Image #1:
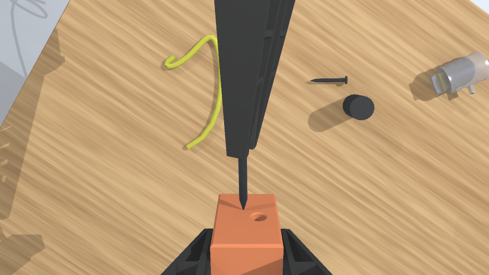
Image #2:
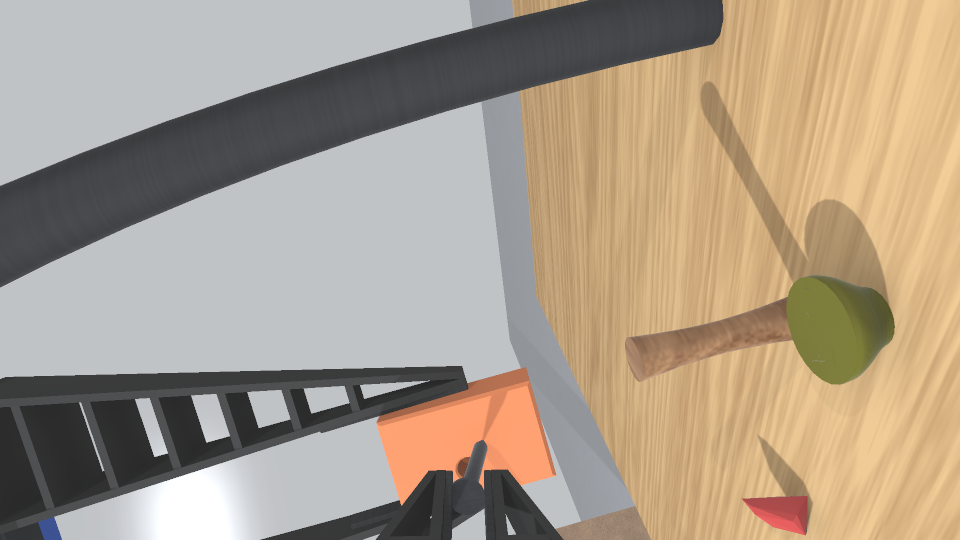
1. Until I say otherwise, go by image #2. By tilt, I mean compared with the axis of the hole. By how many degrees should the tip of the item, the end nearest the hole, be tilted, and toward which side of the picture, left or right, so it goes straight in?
5.9° to the left
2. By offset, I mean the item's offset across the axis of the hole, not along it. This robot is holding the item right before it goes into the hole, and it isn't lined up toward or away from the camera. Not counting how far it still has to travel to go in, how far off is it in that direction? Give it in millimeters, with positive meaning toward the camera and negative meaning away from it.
+7.5 mm
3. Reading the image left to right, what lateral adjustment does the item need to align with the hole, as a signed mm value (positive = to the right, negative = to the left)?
-3.4 mm
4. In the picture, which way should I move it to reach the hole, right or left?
left
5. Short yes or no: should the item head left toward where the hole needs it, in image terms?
Yes
